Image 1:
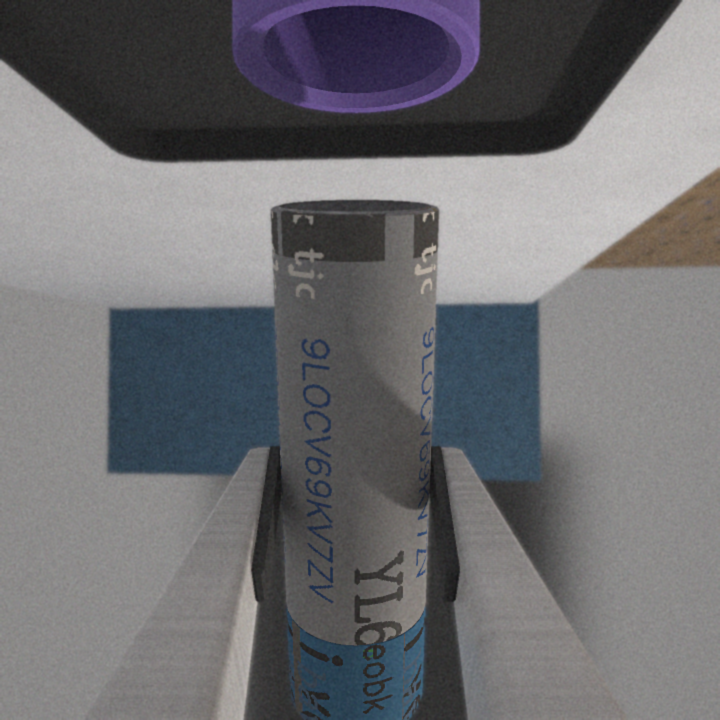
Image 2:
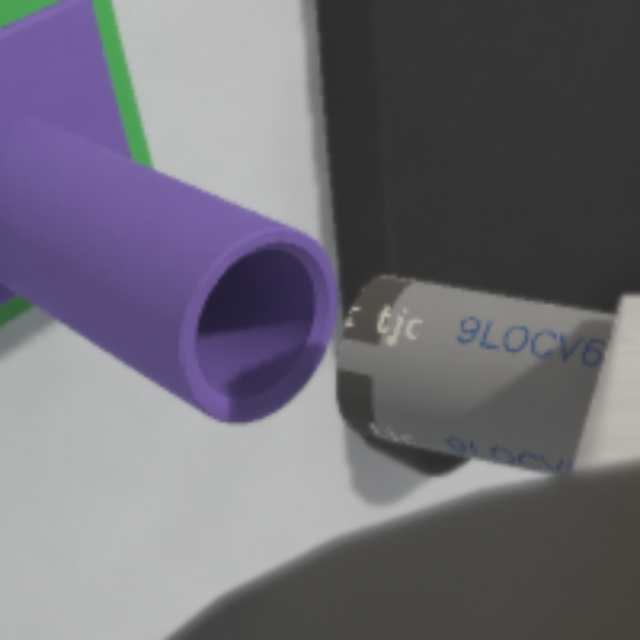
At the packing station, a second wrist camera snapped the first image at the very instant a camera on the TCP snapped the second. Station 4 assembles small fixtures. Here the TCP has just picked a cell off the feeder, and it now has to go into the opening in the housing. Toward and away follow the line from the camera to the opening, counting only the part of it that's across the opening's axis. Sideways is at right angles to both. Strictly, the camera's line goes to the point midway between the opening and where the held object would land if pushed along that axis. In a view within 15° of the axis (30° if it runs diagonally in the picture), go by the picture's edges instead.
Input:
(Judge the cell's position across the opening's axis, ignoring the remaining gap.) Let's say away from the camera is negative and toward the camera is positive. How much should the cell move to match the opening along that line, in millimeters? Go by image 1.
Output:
+4 mm
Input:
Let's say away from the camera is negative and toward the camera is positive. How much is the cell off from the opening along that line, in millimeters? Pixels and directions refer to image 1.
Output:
-4 mm
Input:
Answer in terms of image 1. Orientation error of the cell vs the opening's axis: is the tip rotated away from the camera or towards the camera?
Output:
Towards
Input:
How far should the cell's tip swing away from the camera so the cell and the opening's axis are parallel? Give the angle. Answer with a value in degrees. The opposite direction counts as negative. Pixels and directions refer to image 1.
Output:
19
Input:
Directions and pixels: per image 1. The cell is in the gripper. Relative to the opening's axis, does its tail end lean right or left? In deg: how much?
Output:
0°
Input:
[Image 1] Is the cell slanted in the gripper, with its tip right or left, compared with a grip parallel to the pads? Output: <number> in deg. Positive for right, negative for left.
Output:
0
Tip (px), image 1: (354, 204)
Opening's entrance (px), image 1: (356, 65)
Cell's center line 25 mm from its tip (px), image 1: (355, 417)
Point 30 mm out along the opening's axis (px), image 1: (356, 357)
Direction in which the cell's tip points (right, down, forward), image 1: [0.00, -0.95, -0.30]
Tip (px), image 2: (369, 353)
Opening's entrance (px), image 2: (264, 328)
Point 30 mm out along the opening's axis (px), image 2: (454, 421)
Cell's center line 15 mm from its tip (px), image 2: (492, 378)
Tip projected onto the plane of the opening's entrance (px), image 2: (291, 316)
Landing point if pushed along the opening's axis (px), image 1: (354, 84)
